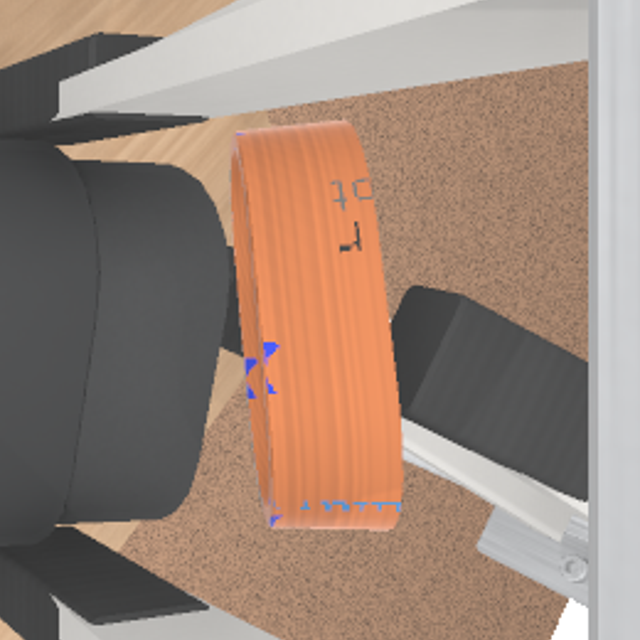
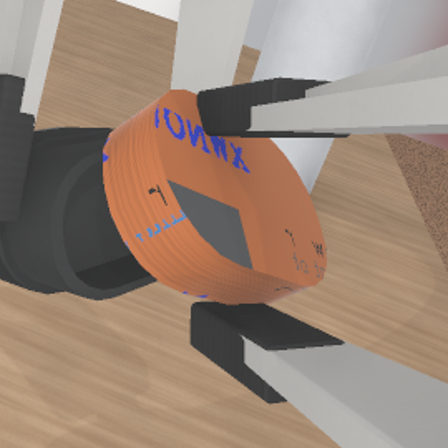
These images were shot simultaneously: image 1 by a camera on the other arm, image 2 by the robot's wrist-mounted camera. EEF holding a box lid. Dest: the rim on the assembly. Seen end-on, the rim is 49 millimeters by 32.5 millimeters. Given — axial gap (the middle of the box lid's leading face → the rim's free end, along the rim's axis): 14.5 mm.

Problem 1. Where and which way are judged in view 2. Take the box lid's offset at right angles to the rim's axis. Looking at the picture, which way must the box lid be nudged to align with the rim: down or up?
Down
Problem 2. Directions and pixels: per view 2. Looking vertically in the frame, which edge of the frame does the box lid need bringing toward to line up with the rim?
The bottom edge
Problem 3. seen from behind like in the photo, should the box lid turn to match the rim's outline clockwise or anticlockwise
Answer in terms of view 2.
anticlockwise
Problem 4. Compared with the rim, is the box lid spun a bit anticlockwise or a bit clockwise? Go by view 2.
clockwise
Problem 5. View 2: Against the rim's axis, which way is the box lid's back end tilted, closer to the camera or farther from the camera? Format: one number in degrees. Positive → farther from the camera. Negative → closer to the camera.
5
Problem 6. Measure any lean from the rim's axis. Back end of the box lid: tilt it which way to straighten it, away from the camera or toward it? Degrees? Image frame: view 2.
Toward the camera, 5°
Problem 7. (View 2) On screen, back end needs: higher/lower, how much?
Lower, 31°
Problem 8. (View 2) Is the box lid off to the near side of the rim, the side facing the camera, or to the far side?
far
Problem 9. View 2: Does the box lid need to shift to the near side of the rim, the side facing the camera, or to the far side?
near
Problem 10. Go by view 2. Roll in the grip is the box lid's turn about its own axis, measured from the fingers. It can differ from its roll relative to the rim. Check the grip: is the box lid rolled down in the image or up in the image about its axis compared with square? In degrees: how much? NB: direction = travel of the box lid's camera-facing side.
up, 20 deg
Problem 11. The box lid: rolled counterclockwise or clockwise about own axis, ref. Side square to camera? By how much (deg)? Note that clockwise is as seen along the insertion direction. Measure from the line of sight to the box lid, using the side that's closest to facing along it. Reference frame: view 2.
clockwise, 31 deg
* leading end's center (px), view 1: (248, 324)
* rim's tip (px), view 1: (147, 340)
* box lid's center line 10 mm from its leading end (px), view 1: (326, 321)
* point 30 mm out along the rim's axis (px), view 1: (335, 340)
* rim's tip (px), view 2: (141, 215)
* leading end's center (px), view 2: (196, 216)
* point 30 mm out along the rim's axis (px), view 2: (247, 233)
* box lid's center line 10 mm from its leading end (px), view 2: (233, 196)
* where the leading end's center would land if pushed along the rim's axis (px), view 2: (149, 208)
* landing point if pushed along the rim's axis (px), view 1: (154, 324)
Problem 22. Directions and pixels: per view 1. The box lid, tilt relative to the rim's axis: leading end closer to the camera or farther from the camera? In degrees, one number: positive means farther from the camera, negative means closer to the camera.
31
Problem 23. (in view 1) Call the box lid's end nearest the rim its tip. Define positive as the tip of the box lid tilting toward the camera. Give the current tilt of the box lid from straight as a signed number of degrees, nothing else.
-31
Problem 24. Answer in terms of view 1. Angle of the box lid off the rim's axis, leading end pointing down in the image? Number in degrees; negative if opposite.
3
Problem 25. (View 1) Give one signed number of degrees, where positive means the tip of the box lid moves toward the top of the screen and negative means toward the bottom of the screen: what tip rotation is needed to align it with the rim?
3
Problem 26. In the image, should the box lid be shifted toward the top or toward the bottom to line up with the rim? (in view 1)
Toward the bottom
